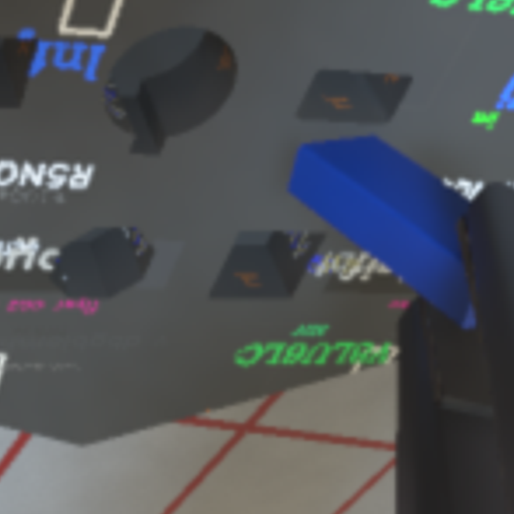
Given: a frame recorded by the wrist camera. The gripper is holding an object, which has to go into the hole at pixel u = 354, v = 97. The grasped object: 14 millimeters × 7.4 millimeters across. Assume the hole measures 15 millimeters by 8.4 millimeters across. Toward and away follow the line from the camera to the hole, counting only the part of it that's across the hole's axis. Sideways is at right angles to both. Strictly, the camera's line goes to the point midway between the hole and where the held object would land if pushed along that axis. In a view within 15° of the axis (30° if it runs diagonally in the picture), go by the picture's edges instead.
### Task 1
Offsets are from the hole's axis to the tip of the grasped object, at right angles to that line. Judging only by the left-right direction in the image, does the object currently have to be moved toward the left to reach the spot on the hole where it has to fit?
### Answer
No

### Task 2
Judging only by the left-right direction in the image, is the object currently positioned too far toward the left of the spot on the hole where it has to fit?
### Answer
Yes

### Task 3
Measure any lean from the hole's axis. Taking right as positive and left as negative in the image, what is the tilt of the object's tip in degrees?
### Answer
-20°

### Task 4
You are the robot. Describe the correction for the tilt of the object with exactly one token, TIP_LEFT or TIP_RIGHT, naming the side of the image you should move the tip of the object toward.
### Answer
TIP_RIGHT

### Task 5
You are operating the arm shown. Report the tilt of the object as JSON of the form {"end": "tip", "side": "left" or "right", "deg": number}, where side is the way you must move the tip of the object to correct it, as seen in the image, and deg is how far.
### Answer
{"end": "tip", "side": "right", "deg": 20}

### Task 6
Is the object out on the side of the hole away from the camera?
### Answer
Yes

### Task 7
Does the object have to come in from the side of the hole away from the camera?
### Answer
Yes
